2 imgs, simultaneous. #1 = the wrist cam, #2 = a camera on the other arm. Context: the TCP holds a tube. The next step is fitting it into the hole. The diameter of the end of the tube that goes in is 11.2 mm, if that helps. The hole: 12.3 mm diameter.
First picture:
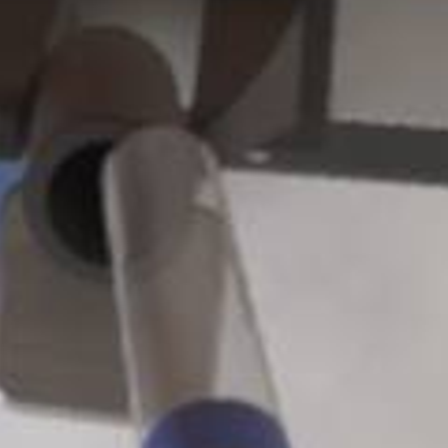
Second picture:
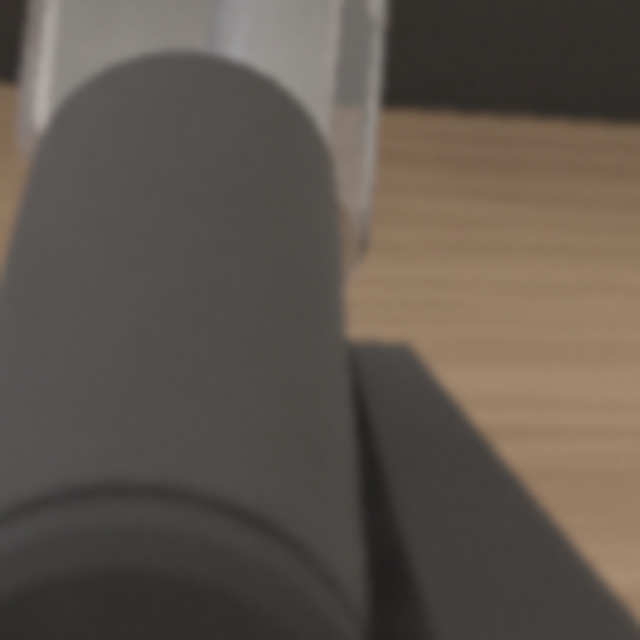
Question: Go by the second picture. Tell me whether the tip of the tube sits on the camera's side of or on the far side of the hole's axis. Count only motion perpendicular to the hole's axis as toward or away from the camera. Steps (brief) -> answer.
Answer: Leading end at (266, 243), hole at (183, 192)
Gap along the axis ≈ 1.0 mm
Pushed straight in, it lands at (266, 250)
Its miss has a component of 53.9 px away from the camera
Scale that way ≈ 16.66 px/mm
Offset = 53.9 / 16.66 = 3.2 mm
So: Far side

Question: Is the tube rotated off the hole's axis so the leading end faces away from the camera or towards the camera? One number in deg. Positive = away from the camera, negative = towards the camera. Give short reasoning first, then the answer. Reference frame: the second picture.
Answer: Leading end at (266, 243)
20 mm back along its center line: (292, 65)
If it were straight, that would be at (267, 113)
The difference has a component of 50.9 px towards the camera
At about 14.68 px/mm, that's 50.9 / 14.68 = 3.5 mm
Its rear end leans asin(3.5 / 20) = 10° that way, so its leading end points away from the camera
So: 10

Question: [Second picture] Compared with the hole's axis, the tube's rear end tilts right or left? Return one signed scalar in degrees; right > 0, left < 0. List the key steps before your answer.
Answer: Leading end at (266, 243)
20 mm back along its center line: (292, 65)
If it were straight, that would be at (267, 113)
The difference has a component of 21.6 px right
At about 15.76 px/mm, that's 21.6 / 15.76 = 1.4 mm
Its rear end leans asin(1.4 / 20) = 4° that way, so its leading end points left
So: 4

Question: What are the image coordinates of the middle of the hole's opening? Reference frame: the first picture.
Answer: (110, 205)

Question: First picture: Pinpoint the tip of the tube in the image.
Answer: (161, 179)

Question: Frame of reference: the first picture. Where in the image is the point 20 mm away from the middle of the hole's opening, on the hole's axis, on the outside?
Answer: (110, 269)

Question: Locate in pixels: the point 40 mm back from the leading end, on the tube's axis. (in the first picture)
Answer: (205, 406)

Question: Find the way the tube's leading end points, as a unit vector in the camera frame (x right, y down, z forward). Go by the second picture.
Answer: [-0.08, 0.55, -0.83]

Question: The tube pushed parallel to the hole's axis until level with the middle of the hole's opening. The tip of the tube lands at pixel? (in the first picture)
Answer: (161, 176)

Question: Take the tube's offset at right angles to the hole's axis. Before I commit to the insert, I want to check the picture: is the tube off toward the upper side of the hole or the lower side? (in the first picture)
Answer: It's off toward the upper side in the picture.
